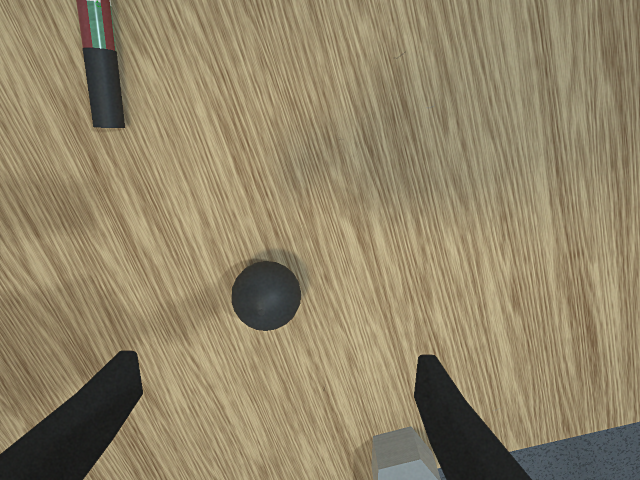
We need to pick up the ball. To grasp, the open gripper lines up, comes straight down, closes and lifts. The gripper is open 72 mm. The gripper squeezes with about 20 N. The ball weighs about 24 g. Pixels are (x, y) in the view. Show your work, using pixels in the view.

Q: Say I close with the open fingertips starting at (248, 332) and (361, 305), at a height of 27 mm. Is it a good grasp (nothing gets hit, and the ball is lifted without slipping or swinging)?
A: Way in: clear.
The fingers overlap it by 12 mm from their tips.
They only catch its edge, so the first finger pushes it aside.
Answer: No
